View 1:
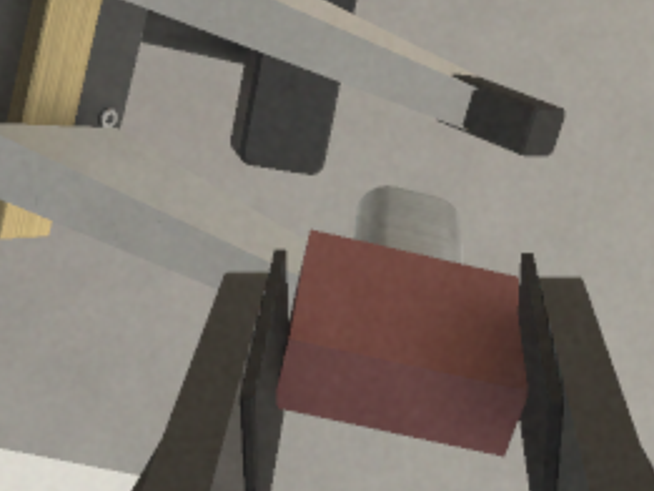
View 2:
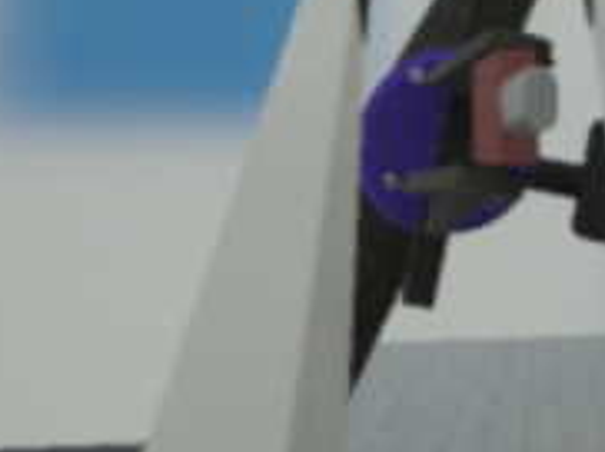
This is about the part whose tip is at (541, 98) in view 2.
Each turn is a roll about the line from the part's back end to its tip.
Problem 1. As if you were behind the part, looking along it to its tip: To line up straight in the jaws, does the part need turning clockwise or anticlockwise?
anticlockwise

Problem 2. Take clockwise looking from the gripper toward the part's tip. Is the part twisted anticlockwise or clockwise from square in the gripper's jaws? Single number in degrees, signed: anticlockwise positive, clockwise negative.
-13
